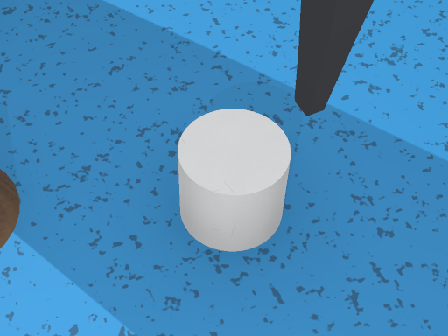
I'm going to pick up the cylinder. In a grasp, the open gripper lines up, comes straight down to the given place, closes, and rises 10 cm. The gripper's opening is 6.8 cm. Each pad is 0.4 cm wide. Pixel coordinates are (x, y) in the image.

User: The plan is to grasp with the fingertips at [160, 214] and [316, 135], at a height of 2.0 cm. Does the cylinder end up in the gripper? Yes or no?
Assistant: Yes
